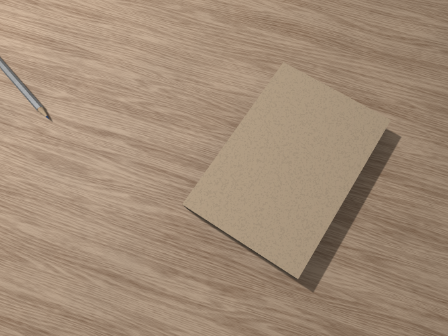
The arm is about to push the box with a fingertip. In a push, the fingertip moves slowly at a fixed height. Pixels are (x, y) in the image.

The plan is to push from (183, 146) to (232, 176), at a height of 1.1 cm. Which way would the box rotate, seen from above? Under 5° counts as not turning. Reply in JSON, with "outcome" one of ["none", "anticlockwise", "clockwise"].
{"outcome": "anticlockwise"}
